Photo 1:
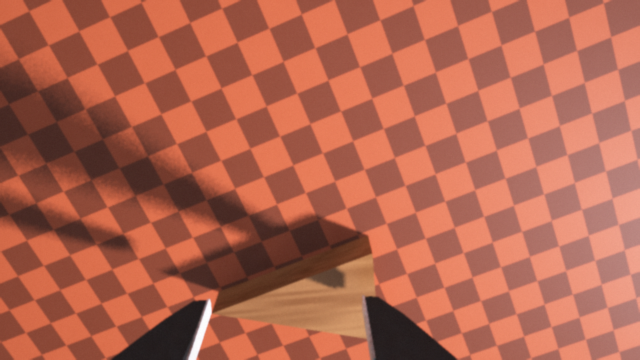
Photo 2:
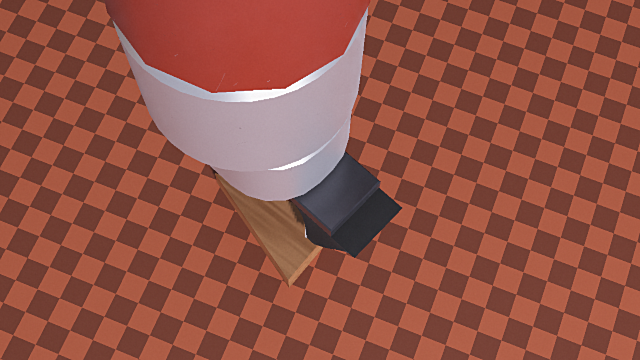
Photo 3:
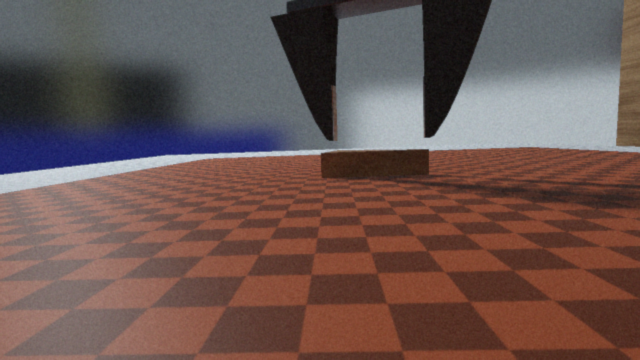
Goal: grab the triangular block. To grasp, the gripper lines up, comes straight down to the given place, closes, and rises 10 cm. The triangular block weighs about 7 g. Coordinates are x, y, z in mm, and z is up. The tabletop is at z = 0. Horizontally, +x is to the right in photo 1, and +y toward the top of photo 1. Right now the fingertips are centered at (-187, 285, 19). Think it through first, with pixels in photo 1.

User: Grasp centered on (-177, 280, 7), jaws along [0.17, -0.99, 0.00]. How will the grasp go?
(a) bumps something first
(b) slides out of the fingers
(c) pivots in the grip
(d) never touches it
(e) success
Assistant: Open fingertips: (308, 235) and (331, 354)
Their height above the table: 7 mm
Way in: clear.
The fingers overlap it by 6 mm from their tips.
Width at the pads: 22 mm
Once gripped, the pads press on it about 15° from head-on.
Weight: about 7 g
Center of mass: (320, 292), 0 mm horizontally from the middle of where it's gripped
The pads can hold that.
Answer: e
